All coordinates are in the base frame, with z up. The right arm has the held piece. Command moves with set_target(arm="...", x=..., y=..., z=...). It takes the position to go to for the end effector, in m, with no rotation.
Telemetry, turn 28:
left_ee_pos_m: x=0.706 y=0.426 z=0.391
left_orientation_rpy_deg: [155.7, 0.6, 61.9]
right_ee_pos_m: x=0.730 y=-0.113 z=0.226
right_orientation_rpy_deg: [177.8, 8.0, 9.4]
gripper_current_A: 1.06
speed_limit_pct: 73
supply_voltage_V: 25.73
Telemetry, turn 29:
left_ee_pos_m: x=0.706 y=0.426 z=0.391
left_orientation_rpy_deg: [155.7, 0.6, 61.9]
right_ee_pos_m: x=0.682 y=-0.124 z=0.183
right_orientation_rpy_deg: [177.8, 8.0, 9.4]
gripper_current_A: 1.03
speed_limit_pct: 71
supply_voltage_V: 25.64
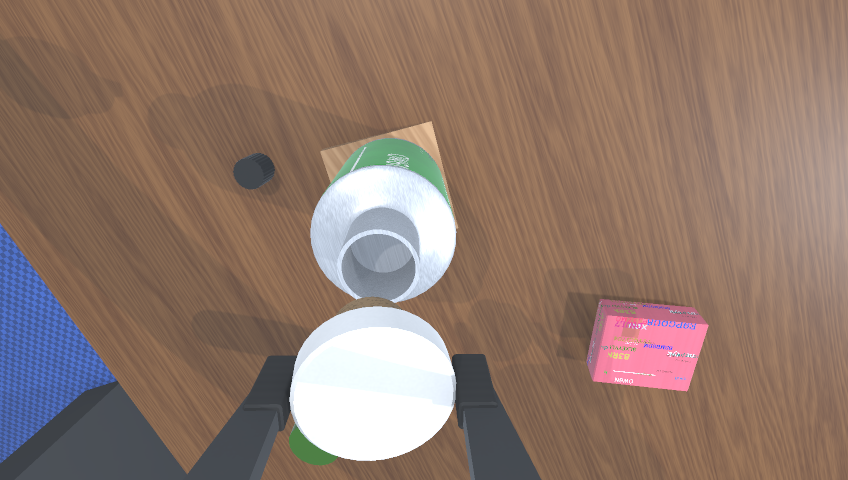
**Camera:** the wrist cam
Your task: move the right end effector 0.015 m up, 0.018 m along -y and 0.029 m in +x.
set_target(arm="right", x=0.711, y=-0.142, z=0.198)

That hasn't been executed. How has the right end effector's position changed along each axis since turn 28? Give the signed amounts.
x=-0.048 y=-0.011 z=-0.043
